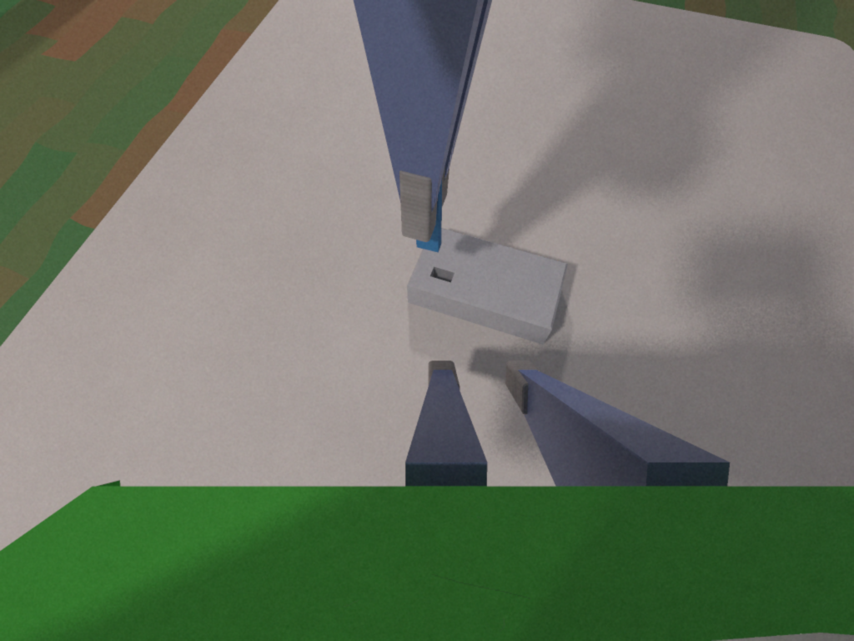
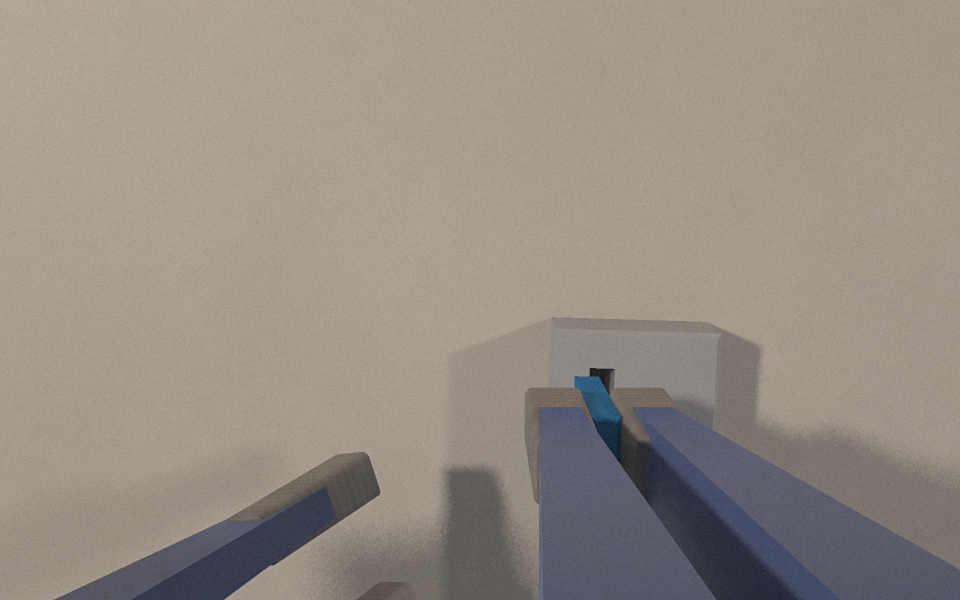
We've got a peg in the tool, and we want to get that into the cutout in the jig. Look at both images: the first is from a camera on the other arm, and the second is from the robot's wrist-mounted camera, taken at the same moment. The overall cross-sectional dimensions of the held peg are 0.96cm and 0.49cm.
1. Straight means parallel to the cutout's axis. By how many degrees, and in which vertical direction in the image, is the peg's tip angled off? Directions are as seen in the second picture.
2° down
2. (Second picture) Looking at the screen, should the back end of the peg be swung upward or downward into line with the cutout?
downward
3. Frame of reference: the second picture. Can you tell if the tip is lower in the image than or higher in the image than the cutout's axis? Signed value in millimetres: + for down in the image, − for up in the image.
-5.2
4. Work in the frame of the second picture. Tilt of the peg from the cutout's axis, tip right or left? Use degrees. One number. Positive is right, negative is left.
1
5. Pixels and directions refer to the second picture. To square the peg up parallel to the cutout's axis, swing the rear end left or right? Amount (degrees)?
right, 1°
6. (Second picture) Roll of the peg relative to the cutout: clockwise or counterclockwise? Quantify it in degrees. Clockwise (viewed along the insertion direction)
counterclockwise, 2°
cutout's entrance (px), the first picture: [442, 274]
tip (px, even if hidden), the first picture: [429, 246]
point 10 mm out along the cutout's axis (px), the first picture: [443, 263]
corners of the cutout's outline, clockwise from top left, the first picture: [433, 266], [454, 272], [450, 282], [429, 276]
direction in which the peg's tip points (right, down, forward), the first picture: [0.02, 0.45, 0.89]
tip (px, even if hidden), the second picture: [586, 398]
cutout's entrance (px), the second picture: [601, 390]
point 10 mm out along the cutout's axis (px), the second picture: [606, 401]
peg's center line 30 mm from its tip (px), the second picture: [601, 433]
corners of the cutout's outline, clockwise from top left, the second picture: [589, 368], [615, 368], [612, 413], [587, 412]
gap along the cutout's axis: 29.6 mm
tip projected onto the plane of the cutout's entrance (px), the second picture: [573, 368]
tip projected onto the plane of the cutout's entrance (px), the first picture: [428, 282]
